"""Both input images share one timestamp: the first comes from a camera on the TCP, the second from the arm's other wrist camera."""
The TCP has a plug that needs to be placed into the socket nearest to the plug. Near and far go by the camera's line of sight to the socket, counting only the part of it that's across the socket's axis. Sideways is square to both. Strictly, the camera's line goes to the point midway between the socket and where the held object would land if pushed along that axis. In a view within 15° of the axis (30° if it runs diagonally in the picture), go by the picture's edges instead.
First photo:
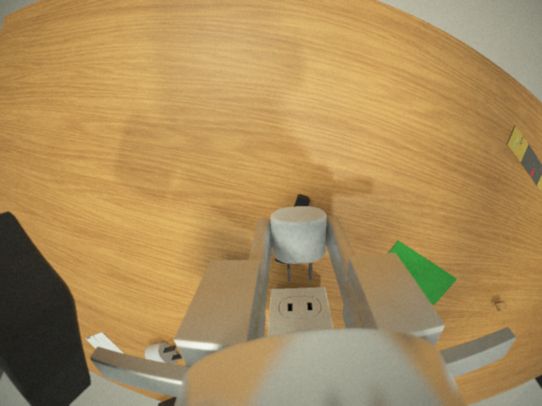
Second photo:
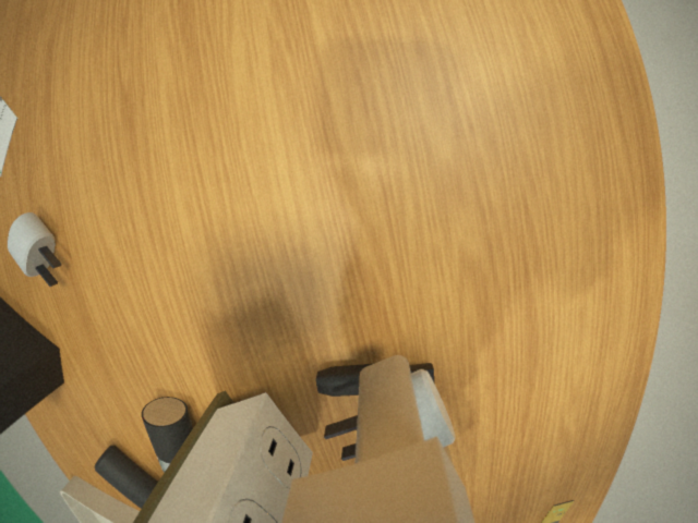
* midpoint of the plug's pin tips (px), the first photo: [299, 278]
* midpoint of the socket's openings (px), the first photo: [299, 306]
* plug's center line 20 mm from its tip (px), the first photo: [299, 249]
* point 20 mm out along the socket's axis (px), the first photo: [299, 282]
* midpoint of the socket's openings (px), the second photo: [281, 457]
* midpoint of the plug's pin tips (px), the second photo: [333, 443]
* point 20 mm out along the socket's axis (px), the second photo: [325, 446]
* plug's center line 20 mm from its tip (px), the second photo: [383, 427]
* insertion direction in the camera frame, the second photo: [-0.89, 0.43, 0.13]
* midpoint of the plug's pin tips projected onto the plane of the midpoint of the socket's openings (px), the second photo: [281, 457]
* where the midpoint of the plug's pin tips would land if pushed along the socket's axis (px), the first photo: [299, 306]
